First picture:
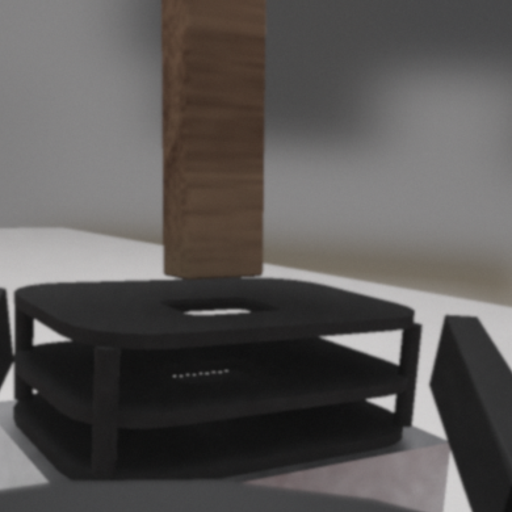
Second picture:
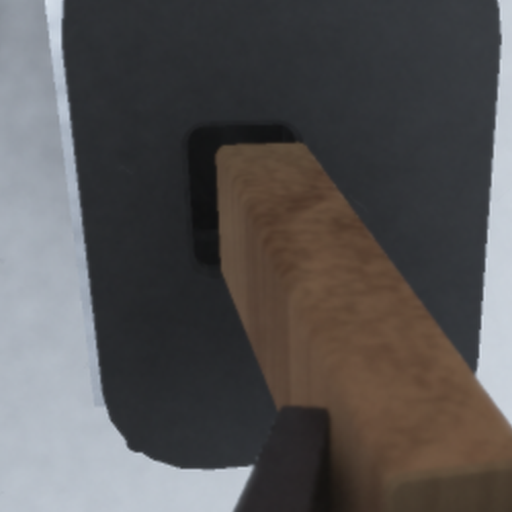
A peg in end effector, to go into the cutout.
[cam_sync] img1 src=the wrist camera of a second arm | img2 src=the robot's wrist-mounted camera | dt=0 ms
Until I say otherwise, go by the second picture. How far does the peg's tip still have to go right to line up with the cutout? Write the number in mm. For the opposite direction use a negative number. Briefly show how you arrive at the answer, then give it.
Tip at (263, 210), cutout at (245, 201)
Gap along the axis ≈ 7.1 mm
Pushed straight in, it lands at (258, 194)
Its miss has a component of 14.9 px right
Scale that way ≈ 6.11 px/mm
Offset = 14.9 / 6.11 = 2.4 mm
Answer: -2.4
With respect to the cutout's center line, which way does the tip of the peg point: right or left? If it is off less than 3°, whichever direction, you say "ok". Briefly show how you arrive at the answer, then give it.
Tip at (263, 210)
50 mm back along its center line: (335, 342)
If it were straight, that would be at (310, 352)
The difference has a component of 27.4 px right
At about 8.07 px/mm, that's 27.4 / 8.07 = 3.4 mm
Its rear end leans asin(3.4 / 50) = 4° that way, so its tip points left
Answer: Left
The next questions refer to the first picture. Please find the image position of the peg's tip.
(213, 275)
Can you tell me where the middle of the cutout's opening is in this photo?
(219, 305)
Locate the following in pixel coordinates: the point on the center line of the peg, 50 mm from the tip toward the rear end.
(213, 68)
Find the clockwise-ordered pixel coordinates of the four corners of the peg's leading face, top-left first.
(164, 275), (234, 272), (262, 276), (188, 279)
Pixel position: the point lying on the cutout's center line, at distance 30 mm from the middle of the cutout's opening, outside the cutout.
(226, 183)
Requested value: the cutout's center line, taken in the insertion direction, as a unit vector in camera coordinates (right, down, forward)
[-0.06, 0.98, 0.18]
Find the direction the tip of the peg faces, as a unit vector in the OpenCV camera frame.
[-0.01, 0.99, 0.14]
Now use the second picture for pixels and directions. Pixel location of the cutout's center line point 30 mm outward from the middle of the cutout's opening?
(266, 273)
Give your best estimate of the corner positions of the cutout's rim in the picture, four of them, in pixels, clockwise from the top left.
(186, 128), (296, 125), (299, 268), (195, 273)
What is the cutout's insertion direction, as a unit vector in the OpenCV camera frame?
[-0.25, -0.51, 0.82]
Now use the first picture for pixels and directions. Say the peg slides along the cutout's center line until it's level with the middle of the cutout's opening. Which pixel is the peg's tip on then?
(211, 304)
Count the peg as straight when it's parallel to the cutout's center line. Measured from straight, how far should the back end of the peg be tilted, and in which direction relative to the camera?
3°, toward the camera
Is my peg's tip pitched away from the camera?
No.
